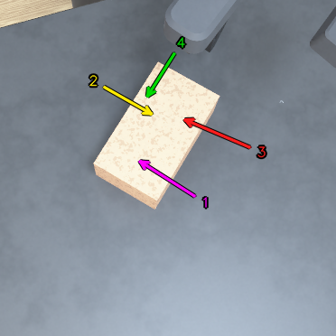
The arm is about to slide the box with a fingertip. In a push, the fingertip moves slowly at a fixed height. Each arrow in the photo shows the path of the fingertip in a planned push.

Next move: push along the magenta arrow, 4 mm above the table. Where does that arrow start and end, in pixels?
From (194, 196) to (140, 161)

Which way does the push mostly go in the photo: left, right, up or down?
left

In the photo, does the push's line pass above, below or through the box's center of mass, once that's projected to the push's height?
Below it

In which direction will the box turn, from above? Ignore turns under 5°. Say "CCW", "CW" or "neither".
CW
